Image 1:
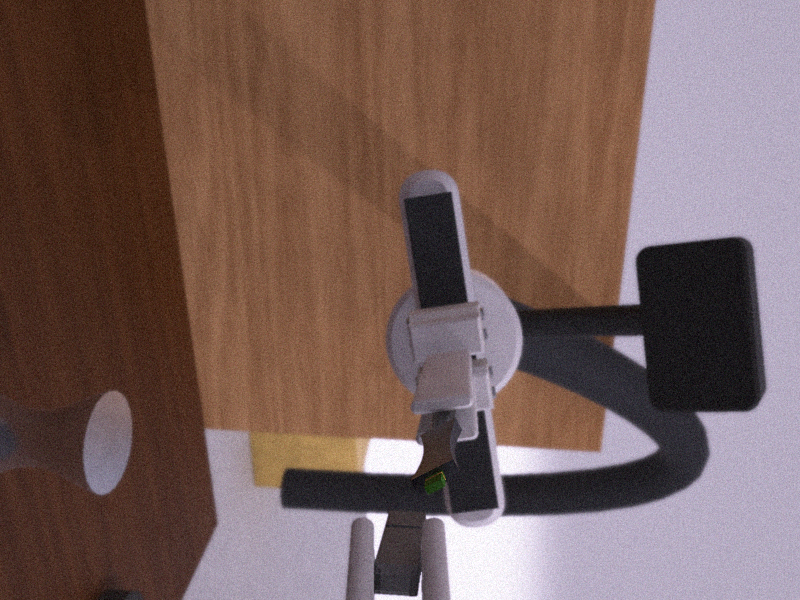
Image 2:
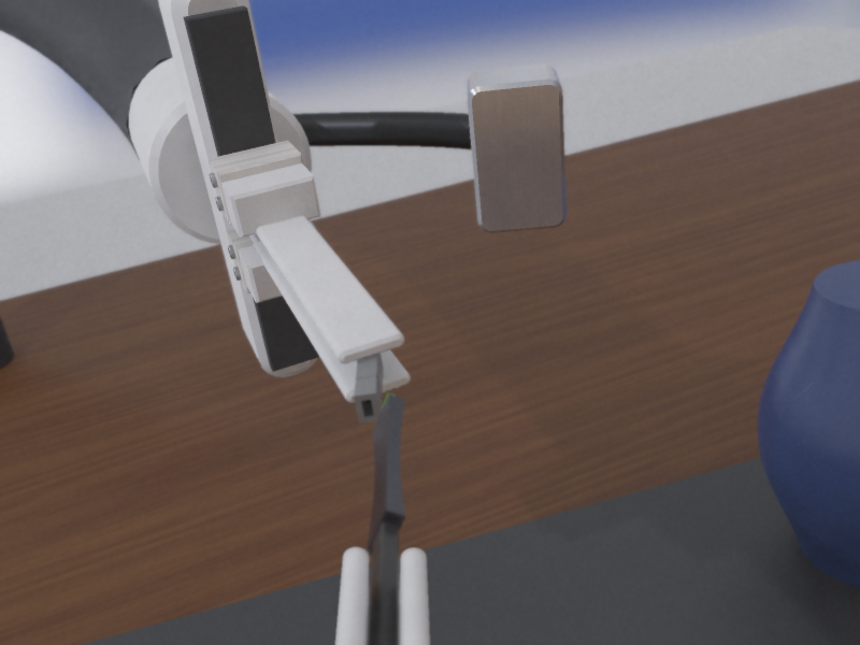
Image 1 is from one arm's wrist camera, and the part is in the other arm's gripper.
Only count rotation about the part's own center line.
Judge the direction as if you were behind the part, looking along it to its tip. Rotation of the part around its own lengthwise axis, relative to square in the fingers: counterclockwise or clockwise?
clockwise
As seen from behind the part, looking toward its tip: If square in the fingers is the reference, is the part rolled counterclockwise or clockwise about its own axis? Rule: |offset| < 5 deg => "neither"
clockwise
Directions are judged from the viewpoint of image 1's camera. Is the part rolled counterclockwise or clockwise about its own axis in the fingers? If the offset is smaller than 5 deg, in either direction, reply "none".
counterclockwise
